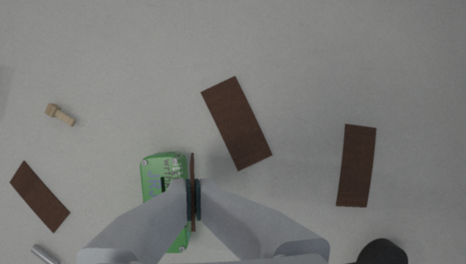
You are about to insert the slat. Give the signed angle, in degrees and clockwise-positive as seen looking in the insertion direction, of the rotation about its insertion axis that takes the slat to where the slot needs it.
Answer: -3°
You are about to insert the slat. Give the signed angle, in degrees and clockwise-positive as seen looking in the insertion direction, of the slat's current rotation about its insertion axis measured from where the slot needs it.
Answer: +3°
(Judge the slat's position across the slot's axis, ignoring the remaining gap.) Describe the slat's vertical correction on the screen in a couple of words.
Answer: Move it down
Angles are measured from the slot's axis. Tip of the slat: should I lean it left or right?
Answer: Right.
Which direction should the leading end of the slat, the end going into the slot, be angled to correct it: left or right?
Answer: right
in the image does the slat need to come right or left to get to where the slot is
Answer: left
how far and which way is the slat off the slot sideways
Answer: 25.8 mm right
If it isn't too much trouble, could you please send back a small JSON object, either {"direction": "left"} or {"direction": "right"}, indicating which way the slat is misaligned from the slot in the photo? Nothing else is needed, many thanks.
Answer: {"direction": "right"}
